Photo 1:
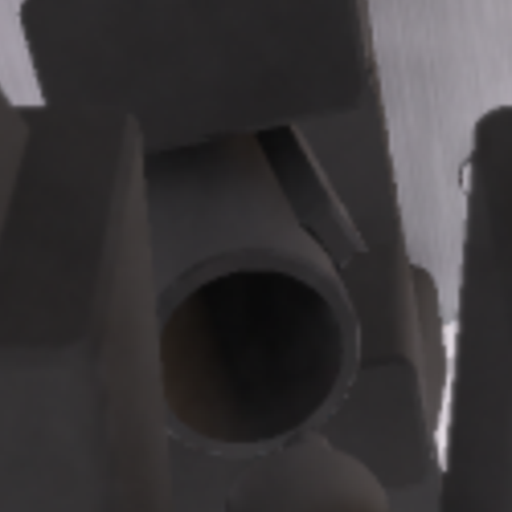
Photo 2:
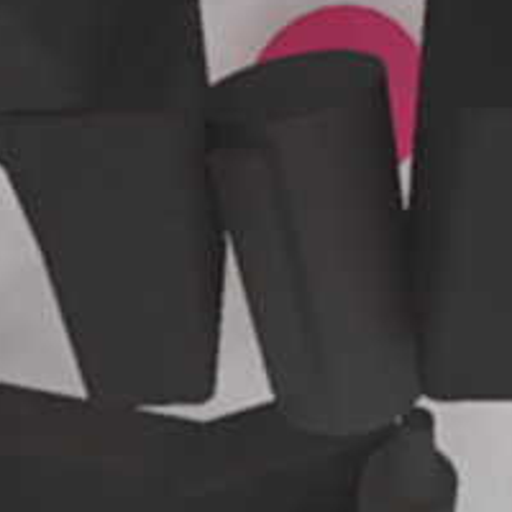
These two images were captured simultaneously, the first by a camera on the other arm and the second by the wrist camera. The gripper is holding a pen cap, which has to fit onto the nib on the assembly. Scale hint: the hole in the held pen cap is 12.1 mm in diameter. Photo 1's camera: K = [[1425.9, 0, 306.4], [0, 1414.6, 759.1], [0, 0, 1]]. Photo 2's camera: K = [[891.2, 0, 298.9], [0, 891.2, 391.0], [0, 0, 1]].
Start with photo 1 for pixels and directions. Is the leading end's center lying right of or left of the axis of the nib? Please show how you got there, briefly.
Leading end at [250, 360], nib at [306, 454]
Gap along the axis ≈ 1.9 mm
Pushed straight on, it lands at [249, 371]
Its miss has a component of 60.9 px left
Scale that way ≈ 15.84 px/mm
Offset = 60.9 / 15.84 = 3.8 mm
=> left
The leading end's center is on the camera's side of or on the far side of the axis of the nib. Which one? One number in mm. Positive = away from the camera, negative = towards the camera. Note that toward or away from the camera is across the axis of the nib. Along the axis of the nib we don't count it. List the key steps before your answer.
Photo 1: leading end at [250, 360], nib at [306, 454]
Photo 2: leading end at [350, 386], nib at [417, 418]
Let g be the gap along the axis, d the offset away from photo 1's camera, and s the offset to the right in photo 1
s ≈ -3.8 mm
In photo 1 it looks 5.9 mm out along the axis: 0.42 g - 0.91 d - 0.04 s = 5.9
In photo 2 it looks 2.2 mm out along the axis: 0.65 g + 0.31 d - 0.69 s = 2.2
Solving: g = 1.9 mm, d = -5.4 mm
=> -5.4
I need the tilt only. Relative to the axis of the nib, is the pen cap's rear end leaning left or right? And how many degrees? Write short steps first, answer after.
Leading end at [250, 360]
20 mm back along its center line: [199, 227]
If it were straight, that would be at [258, 261]
The difference has a component of 59.7 px left
At about 13.61 px/mm, that's 59.7 / 13.61 = 4.4 mm
Its rear end leans asin(4.4 / 20) = 13° that way, so its leading end points right
=> 13° left
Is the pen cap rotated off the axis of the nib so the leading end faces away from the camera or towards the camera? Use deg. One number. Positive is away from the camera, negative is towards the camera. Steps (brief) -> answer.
Leading end at [250, 360]
20 mm back along its center line: [199, 227]
If it were straight, that would be at [258, 261]
The difference has a component of 32.9 px towards the camera
At about 13.73 px/mm, that's 32.9 / 13.73 = 2.4 mm
Its rear end leans asin(2.4 / 20) = 7° that way, so its leading end points away from the camera
=> +7
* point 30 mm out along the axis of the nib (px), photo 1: [306, 298]
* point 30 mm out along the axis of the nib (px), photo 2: [449, 135]
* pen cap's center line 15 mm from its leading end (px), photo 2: [322, 246]
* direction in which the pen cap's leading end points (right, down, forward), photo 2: [0.19, 0.78, 0.59]
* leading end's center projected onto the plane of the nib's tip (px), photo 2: [350, 400]
